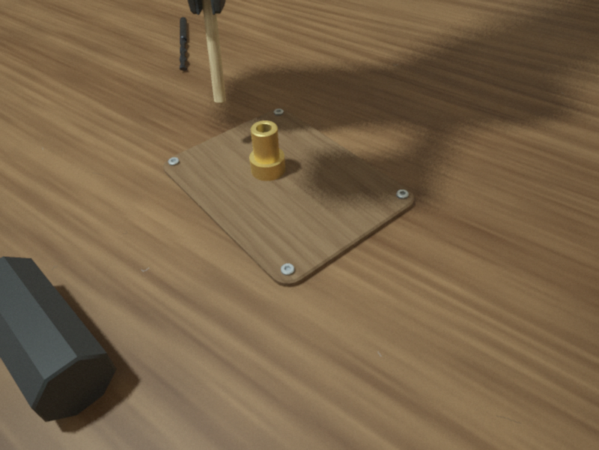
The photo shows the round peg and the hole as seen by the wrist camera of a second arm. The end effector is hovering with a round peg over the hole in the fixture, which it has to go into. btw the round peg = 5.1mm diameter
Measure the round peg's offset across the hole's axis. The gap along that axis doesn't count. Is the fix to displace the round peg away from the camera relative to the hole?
No
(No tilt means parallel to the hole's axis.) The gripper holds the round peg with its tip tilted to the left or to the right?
The tip is tilted to the left.
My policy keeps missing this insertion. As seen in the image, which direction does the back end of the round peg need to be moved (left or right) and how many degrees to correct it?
Left, 2 degrees
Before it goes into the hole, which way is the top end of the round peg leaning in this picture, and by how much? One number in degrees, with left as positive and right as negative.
-2°
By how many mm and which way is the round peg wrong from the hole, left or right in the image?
16.4 mm left
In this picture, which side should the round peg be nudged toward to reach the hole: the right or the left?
It should be nudged toward the right.
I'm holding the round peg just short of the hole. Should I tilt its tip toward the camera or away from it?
Away from the camera.
